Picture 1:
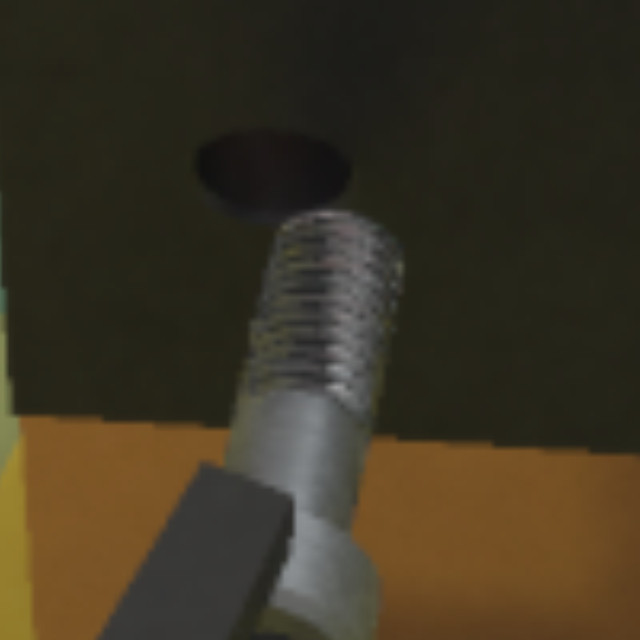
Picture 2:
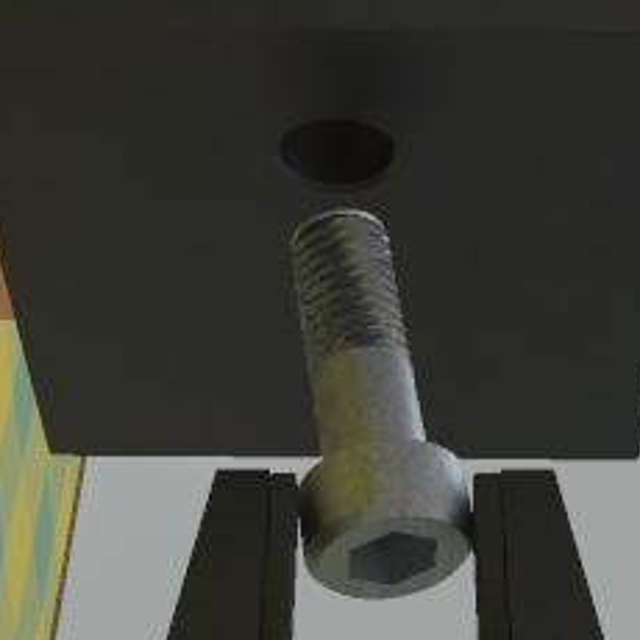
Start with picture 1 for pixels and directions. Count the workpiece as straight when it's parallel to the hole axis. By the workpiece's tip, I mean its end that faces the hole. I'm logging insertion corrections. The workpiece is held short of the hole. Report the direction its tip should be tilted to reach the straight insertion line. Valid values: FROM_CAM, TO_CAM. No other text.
TO_CAM
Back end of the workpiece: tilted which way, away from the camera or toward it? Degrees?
Toward the camera, 9°
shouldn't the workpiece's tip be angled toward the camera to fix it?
yes
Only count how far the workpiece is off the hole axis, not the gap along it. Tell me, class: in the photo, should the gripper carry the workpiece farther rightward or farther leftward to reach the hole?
It should carry it farther leftward.
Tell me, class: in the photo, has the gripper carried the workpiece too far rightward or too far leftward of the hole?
It has carried it too far rightward.
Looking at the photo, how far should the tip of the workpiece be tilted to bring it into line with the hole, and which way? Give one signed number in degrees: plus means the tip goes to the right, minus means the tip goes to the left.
-6°
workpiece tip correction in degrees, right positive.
-6
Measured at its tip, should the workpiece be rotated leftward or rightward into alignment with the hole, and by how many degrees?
Leftward, 6°
